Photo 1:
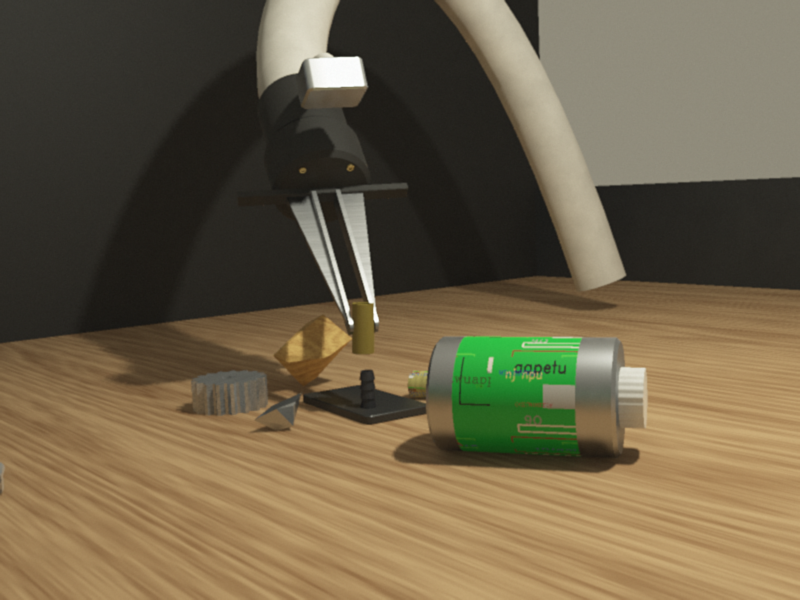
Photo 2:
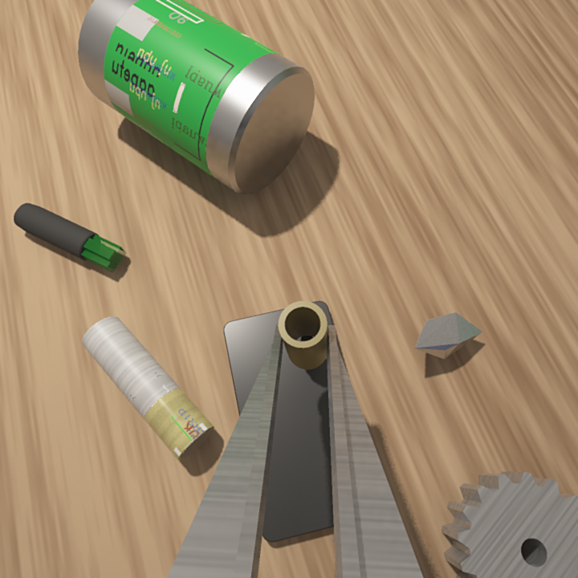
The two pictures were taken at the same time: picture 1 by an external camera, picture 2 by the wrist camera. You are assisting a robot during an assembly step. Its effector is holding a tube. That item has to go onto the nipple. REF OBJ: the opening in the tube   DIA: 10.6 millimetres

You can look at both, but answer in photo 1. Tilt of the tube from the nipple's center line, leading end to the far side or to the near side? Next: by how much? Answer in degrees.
1° to the near side
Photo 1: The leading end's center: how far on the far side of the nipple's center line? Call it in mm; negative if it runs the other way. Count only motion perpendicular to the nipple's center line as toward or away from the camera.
6.0
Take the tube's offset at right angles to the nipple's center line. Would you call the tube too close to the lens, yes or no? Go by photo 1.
No
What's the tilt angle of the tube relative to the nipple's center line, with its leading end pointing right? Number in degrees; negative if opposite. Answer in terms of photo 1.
-3
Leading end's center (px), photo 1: (363,353)
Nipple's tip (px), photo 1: (366,370)
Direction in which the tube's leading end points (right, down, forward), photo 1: [0.00, 1.00, 0.09]
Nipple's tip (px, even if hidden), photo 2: (307,340)
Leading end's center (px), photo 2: (307,349)
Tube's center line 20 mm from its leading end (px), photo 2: (304,334)
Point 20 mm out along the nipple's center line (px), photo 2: (307,325)
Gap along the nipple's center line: 10.4 mm
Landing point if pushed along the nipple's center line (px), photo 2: (307,356)
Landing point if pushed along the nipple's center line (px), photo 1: (363,369)
